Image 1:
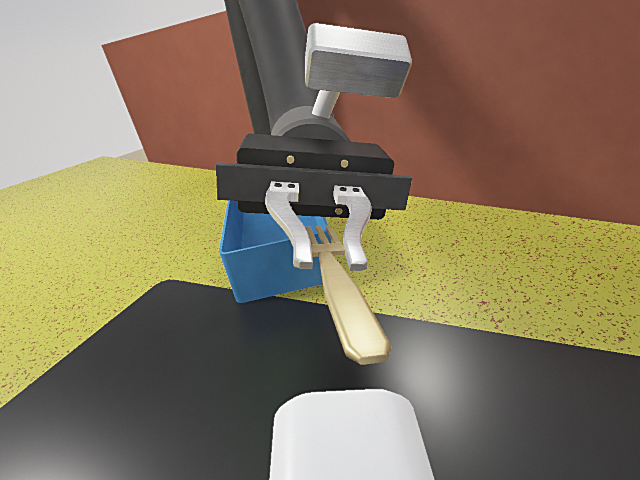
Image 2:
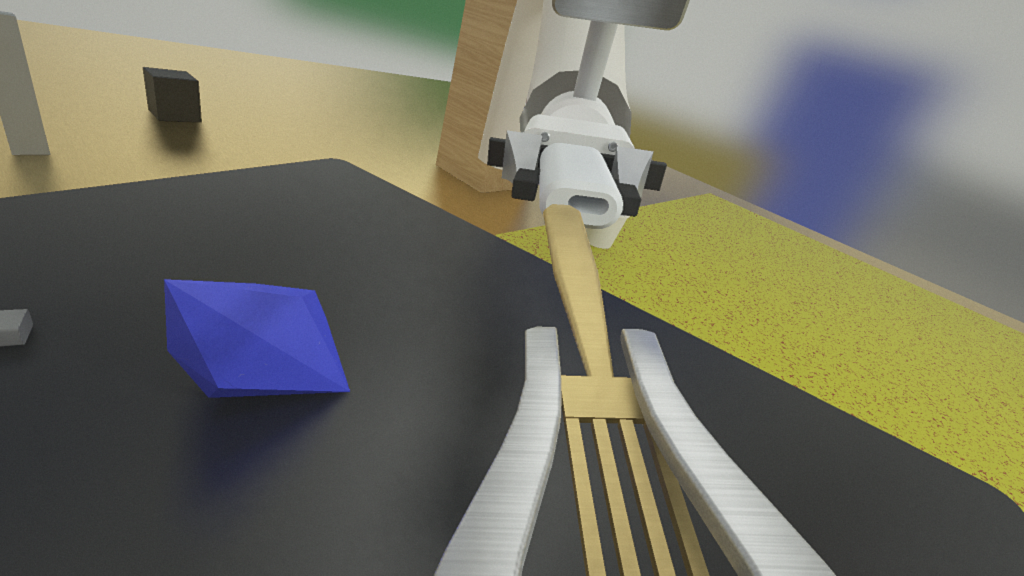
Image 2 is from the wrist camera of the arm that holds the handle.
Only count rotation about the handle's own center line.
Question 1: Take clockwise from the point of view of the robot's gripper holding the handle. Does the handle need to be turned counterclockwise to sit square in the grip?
Yes

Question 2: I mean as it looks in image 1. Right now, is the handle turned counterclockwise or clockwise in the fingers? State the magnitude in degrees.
5° counterclockwise
